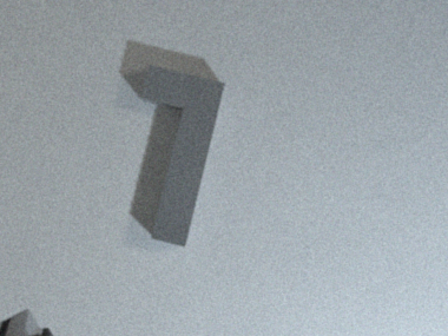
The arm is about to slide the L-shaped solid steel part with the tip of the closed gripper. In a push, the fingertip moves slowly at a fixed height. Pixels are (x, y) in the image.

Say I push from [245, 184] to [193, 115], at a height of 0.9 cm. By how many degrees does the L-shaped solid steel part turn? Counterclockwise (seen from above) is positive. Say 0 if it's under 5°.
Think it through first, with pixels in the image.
In the image, it goes mostly up.
The center of mass is at [183, 145].
The push's line passes right of the center of mass.
Pushing up, right of the center of mass, turns it counterclockwise.
Answer: 16
